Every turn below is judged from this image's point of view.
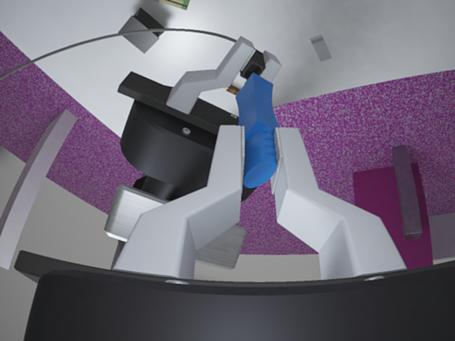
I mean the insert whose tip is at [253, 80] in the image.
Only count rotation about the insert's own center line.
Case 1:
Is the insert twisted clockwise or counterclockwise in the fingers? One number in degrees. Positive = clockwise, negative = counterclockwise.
30

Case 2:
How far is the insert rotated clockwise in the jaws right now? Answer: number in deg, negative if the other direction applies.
30
